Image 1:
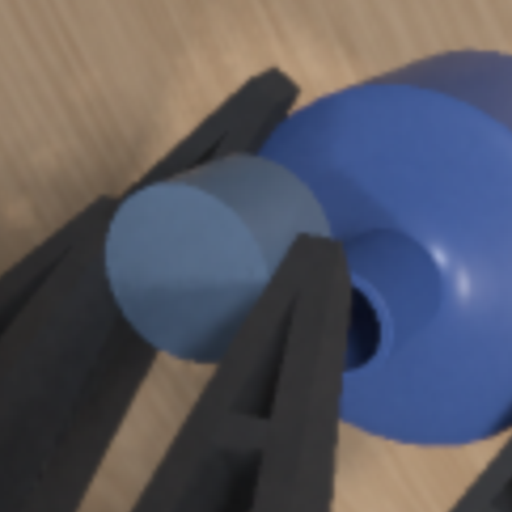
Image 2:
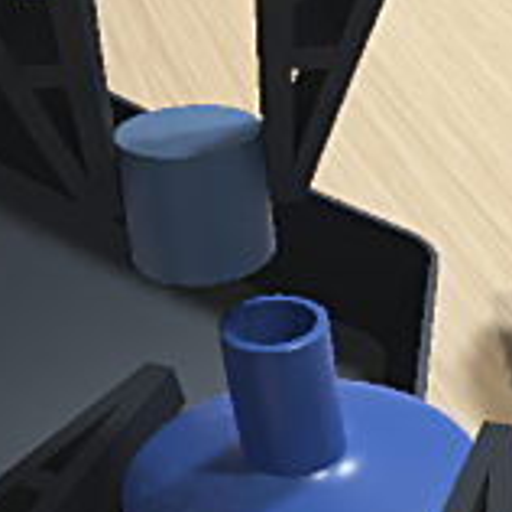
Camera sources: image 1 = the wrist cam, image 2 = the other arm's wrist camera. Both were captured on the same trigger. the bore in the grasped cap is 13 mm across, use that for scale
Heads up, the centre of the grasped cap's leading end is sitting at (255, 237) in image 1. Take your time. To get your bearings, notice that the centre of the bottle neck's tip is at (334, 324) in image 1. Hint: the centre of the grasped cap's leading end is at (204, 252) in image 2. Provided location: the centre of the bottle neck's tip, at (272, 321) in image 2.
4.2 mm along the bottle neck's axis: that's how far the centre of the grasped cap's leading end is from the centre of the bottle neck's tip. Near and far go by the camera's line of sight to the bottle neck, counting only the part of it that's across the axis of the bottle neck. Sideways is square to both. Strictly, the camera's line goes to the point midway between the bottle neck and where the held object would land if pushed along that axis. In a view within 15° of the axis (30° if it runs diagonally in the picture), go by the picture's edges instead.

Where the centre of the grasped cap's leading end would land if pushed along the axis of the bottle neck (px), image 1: (275, 227)
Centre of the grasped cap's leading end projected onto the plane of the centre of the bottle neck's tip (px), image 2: (210, 289)

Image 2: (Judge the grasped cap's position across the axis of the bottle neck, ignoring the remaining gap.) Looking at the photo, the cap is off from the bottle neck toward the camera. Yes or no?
No

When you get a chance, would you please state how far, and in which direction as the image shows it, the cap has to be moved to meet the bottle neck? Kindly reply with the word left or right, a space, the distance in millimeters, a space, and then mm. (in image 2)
right 6 mm

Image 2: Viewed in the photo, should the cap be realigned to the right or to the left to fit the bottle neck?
Right

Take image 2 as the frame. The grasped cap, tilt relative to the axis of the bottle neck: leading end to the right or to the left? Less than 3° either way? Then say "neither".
neither

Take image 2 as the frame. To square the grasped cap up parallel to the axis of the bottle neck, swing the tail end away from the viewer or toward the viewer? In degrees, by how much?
0°

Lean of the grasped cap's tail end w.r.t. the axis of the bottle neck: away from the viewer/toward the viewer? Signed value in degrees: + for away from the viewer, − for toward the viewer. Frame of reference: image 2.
0
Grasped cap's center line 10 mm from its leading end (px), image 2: (191, 163)
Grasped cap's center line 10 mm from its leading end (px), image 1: (205, 264)
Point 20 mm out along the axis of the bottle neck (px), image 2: (247, 131)

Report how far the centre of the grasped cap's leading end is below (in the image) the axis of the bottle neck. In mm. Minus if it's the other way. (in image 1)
-9

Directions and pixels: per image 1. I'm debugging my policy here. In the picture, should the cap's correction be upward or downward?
Downward
